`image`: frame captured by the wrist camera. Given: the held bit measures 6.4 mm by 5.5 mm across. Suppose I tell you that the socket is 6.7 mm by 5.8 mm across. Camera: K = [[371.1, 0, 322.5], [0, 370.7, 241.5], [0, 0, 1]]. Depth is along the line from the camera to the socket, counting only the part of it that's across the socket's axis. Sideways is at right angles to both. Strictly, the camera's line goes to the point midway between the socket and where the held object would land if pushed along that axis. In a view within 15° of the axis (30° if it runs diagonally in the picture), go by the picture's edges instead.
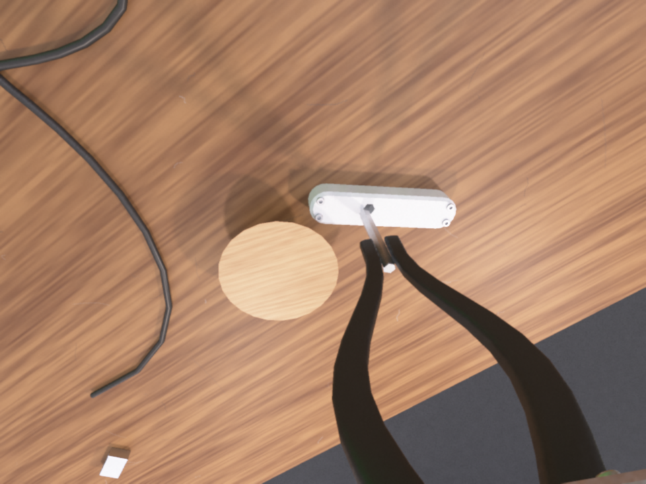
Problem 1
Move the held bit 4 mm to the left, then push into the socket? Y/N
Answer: No. That move goes the wrong way. Swing the held bit's tail end 6 degrees nearer to the camera, pivoting on its tip. Twist it 10 degrees anticlockwise, as seen from its tail end. Shift the held bit 4 mm to the right. Then push it straight in.
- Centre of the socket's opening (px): [369, 208]
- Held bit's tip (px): [364, 213]
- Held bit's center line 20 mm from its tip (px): [373, 233]
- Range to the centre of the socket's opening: 21.5 cm
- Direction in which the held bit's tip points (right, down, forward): [-0.15, -0.57, 0.81]
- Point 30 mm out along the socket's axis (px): [381, 233]
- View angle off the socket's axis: 28 degrees
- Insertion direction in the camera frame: [-0.10, -0.49, 0.86]
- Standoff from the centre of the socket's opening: 2 mm
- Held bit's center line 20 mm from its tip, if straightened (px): [371, 230]
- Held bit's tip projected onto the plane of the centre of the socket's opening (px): [363, 212]
